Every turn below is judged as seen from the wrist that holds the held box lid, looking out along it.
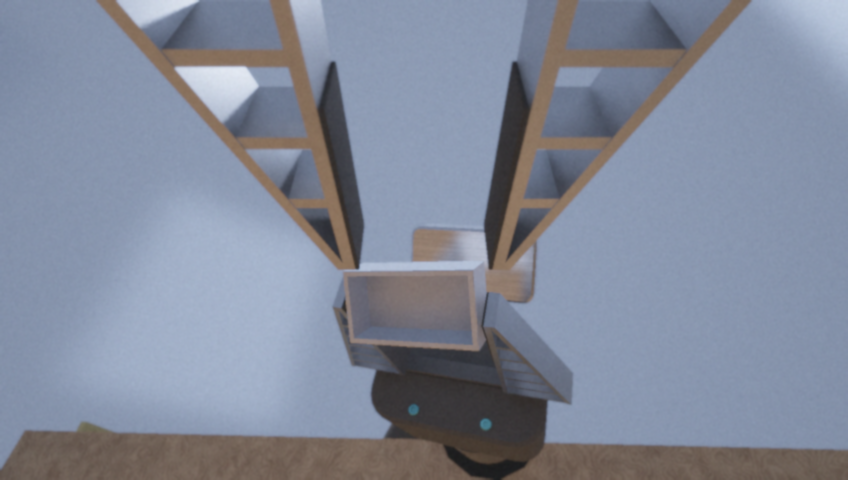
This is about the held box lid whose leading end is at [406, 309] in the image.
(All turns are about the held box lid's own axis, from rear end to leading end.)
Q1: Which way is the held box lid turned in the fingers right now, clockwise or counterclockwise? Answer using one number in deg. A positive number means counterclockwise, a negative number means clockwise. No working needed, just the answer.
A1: -6
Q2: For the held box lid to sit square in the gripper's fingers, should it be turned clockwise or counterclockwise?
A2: counterclockwise
